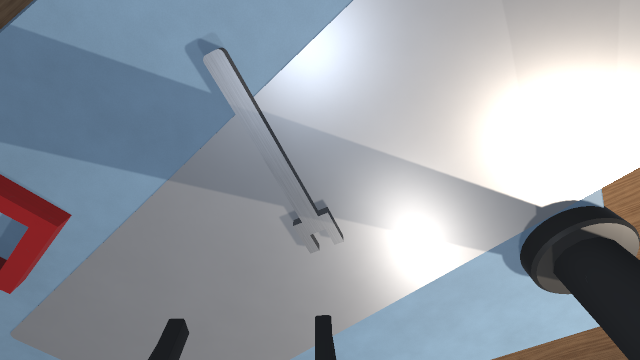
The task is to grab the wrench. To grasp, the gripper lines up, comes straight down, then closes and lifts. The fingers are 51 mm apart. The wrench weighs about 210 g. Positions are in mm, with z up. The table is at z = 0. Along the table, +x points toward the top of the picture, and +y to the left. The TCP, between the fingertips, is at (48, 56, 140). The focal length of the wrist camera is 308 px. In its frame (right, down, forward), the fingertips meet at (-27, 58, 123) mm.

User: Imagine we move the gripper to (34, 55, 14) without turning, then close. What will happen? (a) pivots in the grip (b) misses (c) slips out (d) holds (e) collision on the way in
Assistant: b

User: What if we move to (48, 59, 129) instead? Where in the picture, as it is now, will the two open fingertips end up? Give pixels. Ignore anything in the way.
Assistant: (189, 302) and (307, 299)

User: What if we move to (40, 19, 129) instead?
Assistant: (283, 314) and (397, 311)

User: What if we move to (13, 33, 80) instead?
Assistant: (269, 275) and (351, 273)

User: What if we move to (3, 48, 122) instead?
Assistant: (232, 350) and (330, 348)

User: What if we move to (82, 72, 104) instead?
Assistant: (163, 204) and (277, 201)

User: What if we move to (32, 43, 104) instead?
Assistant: (242, 283) and (339, 281)
